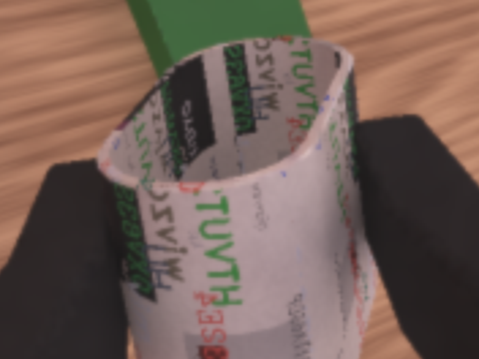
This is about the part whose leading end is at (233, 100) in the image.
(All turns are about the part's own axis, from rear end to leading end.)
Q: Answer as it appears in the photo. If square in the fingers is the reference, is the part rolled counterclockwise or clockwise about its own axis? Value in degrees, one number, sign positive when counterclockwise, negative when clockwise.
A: -19

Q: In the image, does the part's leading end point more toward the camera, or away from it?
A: Toward

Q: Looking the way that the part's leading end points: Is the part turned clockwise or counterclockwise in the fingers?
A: Counterclockwise
